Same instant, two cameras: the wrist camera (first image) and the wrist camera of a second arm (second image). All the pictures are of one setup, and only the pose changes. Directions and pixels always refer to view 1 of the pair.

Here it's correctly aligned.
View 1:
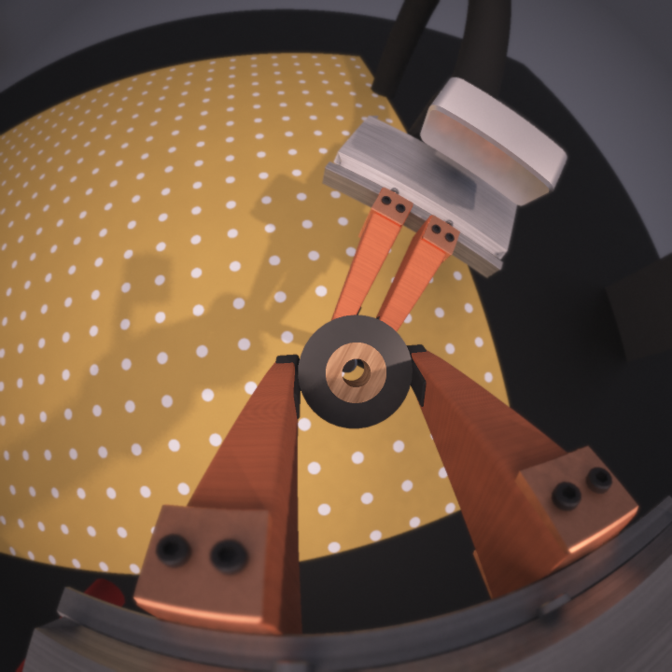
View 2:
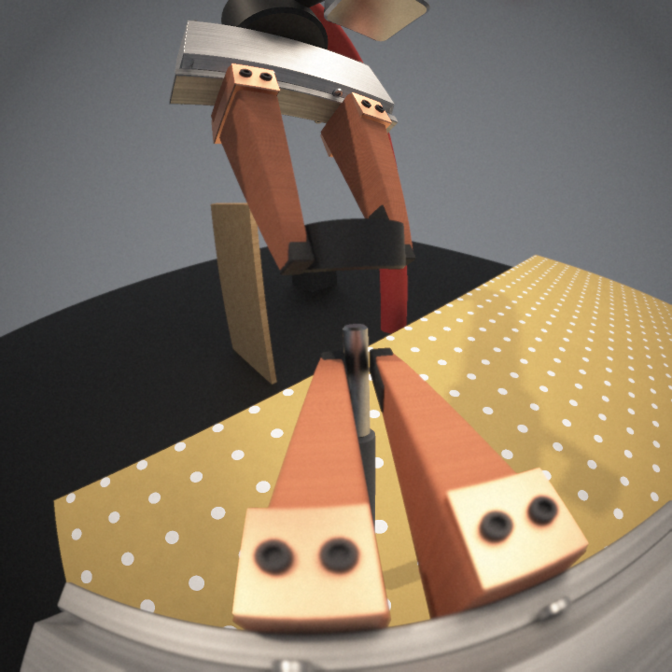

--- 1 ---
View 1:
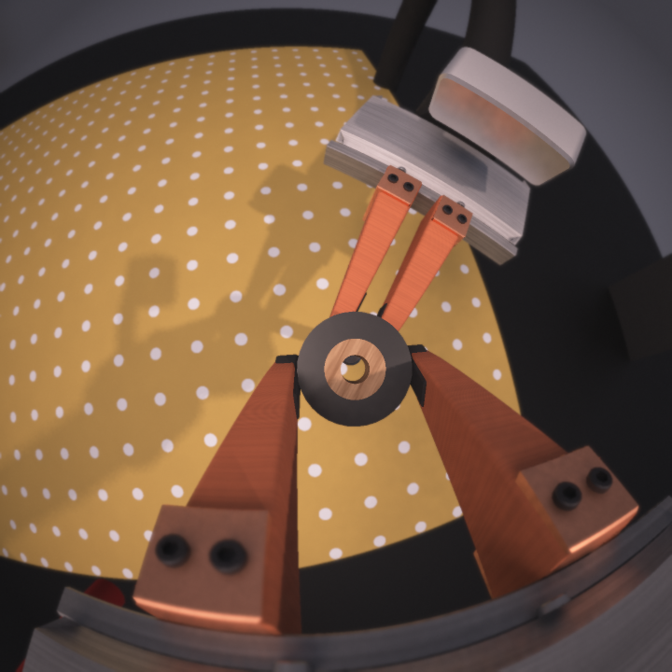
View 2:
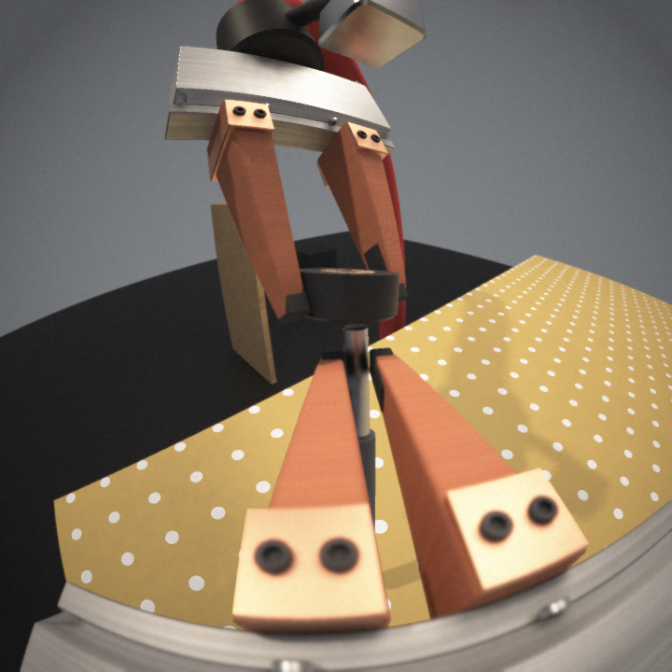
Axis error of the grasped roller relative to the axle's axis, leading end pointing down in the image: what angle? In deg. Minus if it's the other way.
5
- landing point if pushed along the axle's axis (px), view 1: (351,366)

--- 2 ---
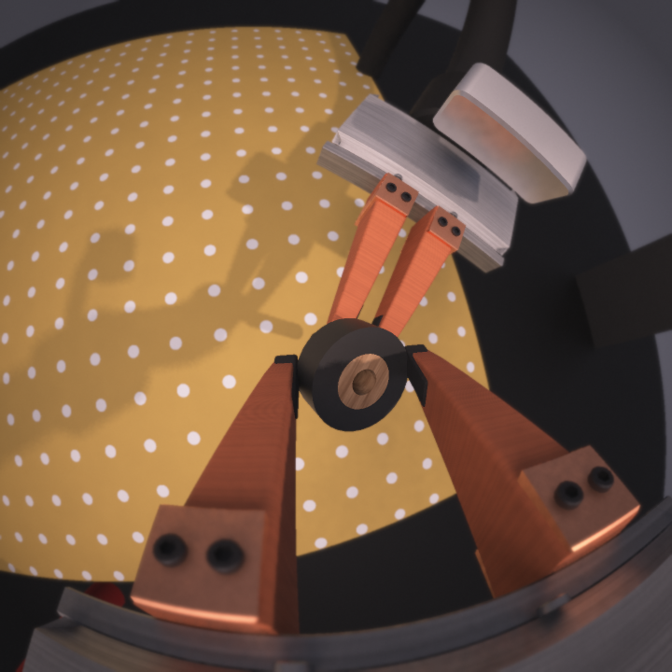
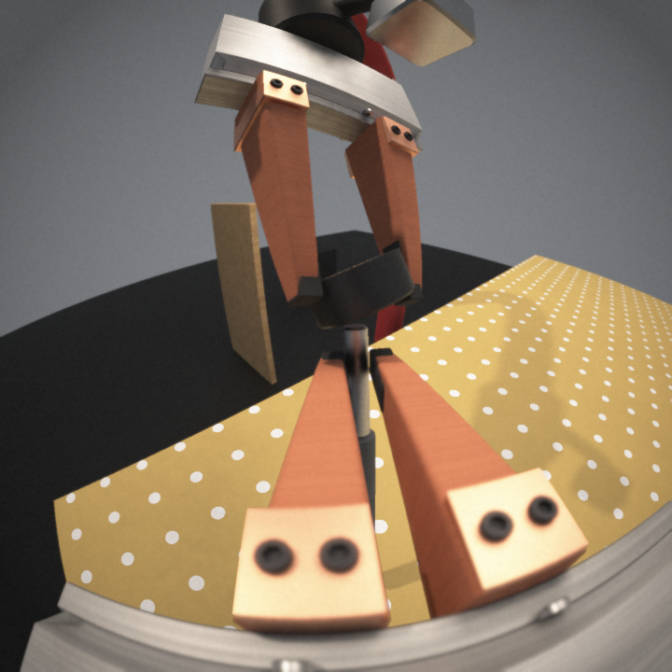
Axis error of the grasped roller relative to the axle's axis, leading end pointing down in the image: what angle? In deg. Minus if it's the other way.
-11
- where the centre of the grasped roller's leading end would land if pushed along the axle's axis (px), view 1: (340,364)

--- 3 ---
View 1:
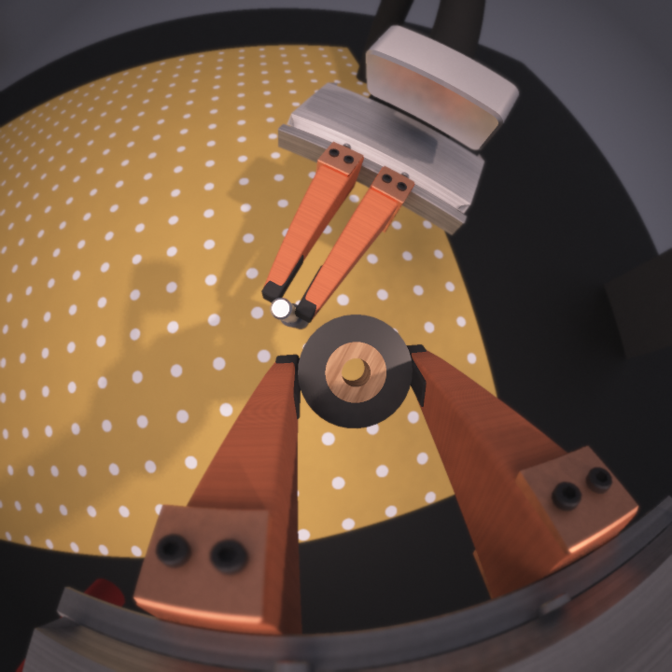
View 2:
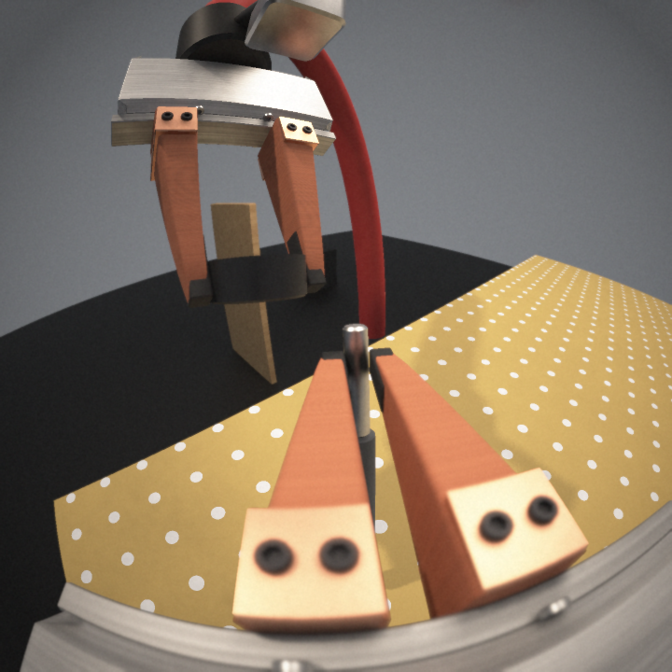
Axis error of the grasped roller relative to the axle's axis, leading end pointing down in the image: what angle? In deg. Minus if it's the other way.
1
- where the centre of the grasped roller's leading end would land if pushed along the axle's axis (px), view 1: (349,364)

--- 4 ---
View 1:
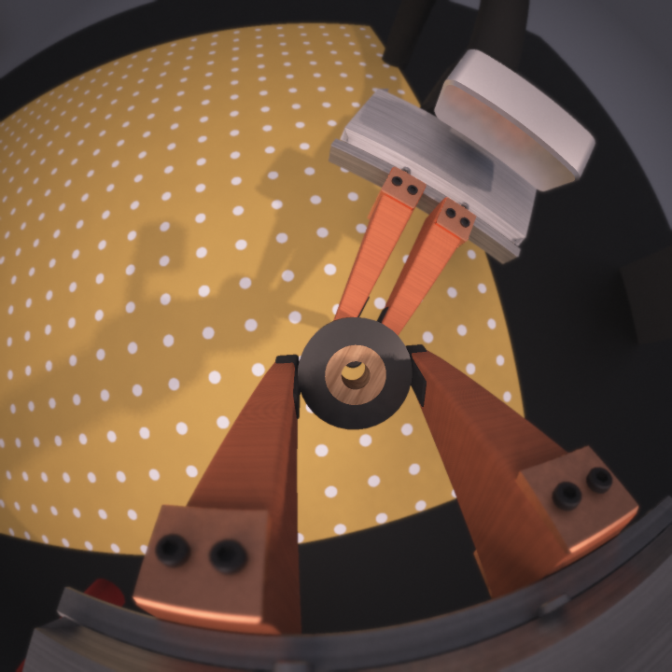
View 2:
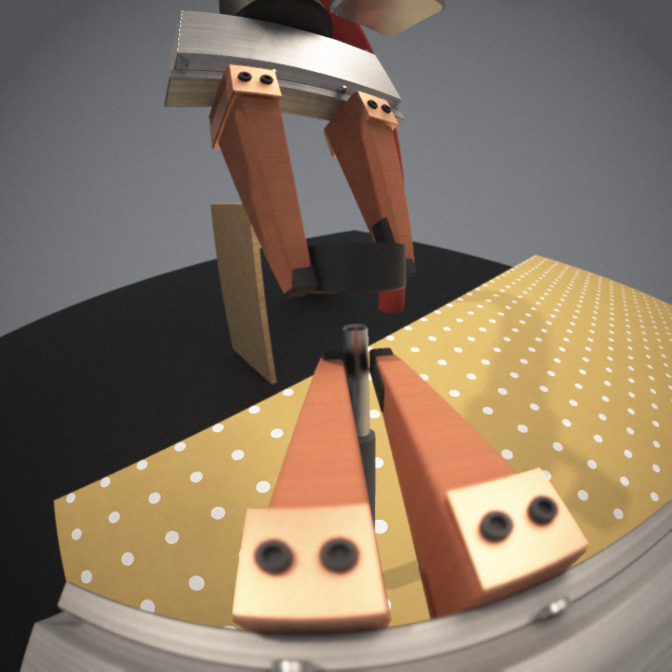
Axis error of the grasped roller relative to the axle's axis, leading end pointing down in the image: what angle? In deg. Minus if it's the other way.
2
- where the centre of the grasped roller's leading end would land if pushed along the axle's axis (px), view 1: (350,360)

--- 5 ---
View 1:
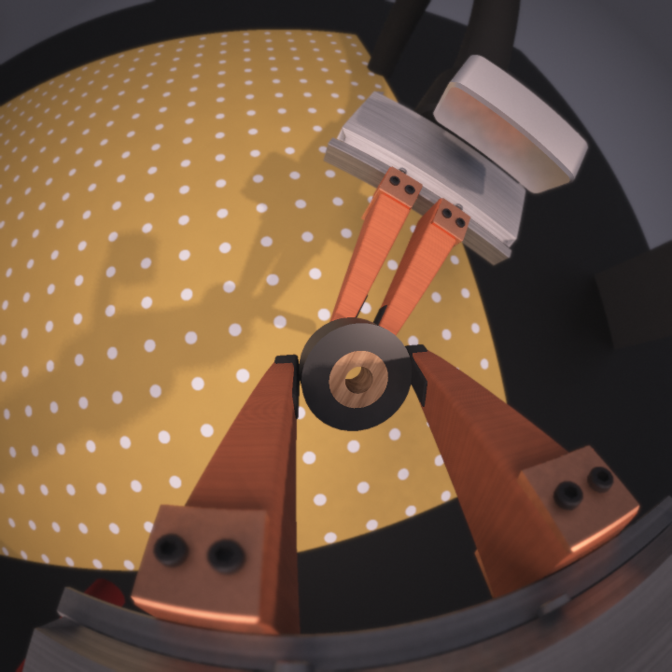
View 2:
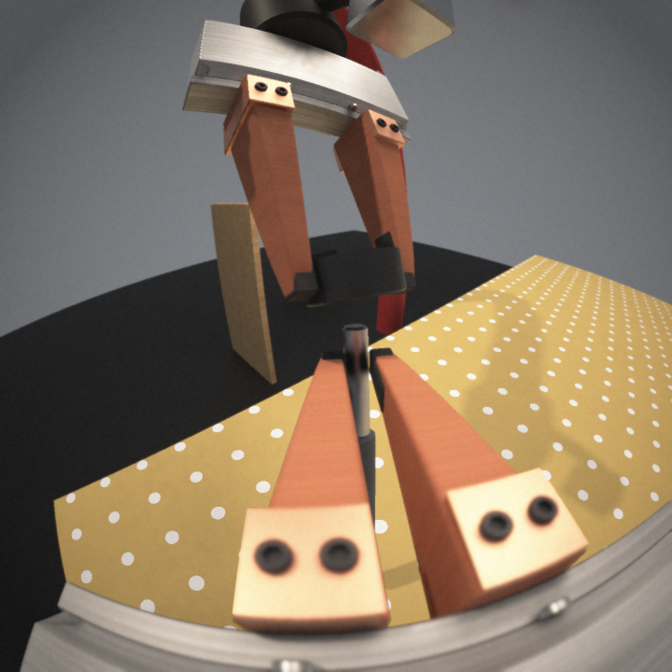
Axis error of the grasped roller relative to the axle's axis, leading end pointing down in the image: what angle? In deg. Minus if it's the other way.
-7
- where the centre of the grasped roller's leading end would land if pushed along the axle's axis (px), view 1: (345,363)
